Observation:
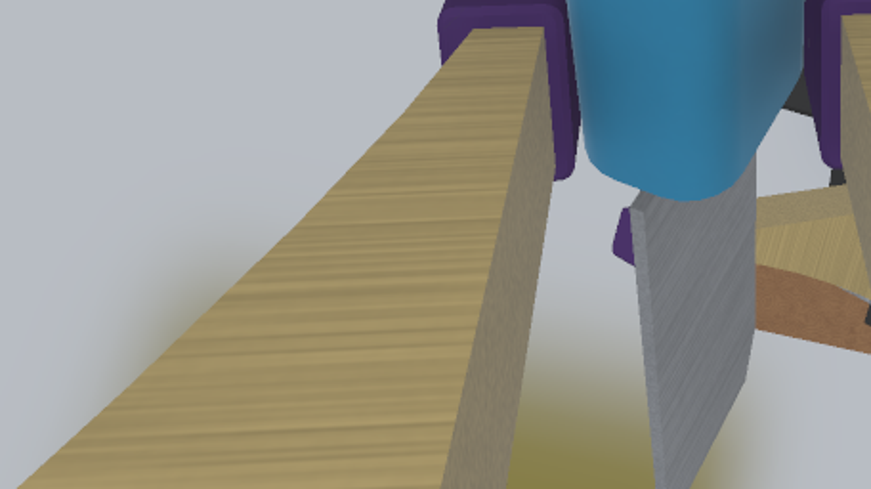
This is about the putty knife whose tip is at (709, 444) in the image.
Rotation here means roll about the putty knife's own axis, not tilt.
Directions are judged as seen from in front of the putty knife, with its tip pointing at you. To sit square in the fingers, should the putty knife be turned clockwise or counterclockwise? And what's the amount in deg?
Clockwise, 28°
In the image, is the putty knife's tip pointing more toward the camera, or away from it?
Away
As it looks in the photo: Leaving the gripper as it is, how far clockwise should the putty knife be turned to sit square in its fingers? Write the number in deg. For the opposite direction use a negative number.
-28
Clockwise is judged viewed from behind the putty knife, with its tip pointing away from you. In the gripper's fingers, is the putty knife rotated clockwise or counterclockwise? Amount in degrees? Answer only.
Clockwise, 28°
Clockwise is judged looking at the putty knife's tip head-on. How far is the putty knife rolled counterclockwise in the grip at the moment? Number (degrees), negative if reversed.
28
